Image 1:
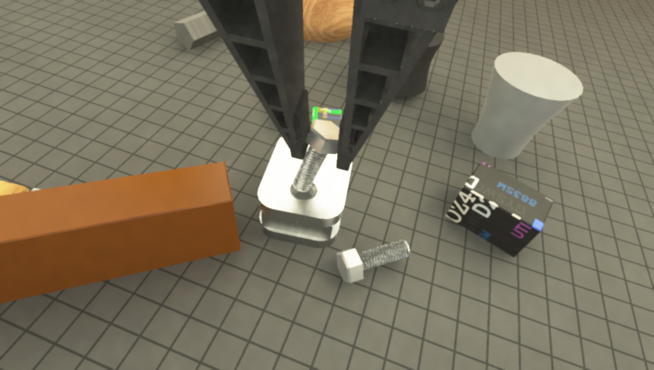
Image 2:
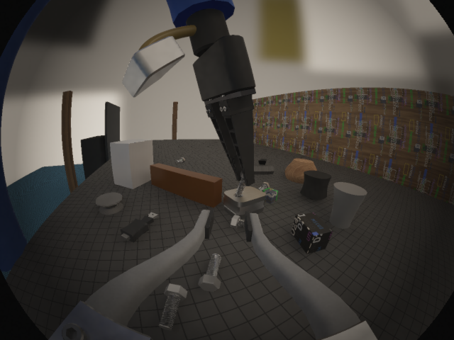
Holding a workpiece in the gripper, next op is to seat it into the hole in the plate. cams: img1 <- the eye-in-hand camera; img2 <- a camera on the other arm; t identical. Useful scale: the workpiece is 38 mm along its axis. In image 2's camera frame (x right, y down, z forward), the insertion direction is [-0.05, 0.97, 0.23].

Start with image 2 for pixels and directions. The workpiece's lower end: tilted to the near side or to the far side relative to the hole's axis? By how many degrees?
far side, 7 degrees
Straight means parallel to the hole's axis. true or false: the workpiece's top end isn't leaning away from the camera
true
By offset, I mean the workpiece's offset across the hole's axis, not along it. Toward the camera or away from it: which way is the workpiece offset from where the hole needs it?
Away
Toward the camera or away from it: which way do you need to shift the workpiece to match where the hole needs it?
Toward
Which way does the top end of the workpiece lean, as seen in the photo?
Right
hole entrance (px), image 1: [303, 189]
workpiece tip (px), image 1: [301, 185]
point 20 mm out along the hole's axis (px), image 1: [305, 163]
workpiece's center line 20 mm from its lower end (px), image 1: [314, 157]
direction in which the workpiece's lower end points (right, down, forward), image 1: [-0.38, 0.67, 0.63]
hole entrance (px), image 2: [238, 195]
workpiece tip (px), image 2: [238, 193]
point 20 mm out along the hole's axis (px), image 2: [239, 182]
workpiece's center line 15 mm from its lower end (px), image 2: [242, 185]
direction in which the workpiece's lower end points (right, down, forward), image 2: [-0.33, 0.88, 0.34]
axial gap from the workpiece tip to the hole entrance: 0.2 cm
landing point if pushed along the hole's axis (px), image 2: [238, 194]
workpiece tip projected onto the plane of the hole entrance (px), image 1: [300, 187]
